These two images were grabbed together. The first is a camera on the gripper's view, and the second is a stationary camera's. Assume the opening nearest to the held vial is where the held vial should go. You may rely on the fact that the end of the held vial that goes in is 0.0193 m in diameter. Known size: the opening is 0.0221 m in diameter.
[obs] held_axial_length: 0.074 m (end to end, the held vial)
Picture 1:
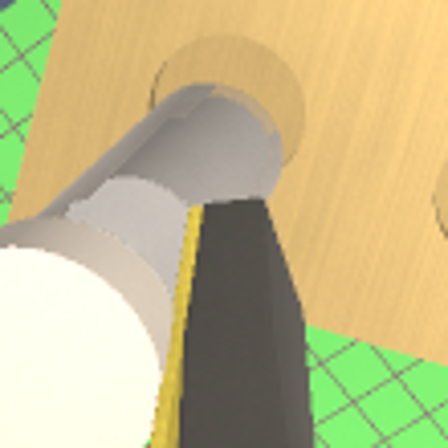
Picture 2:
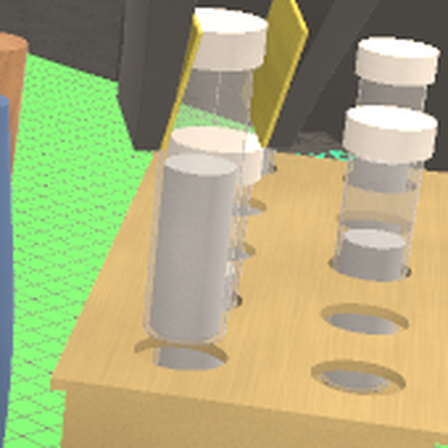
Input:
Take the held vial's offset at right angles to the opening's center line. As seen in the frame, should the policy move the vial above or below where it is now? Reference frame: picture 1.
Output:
Above
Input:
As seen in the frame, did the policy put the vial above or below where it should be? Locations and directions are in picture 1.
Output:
Below
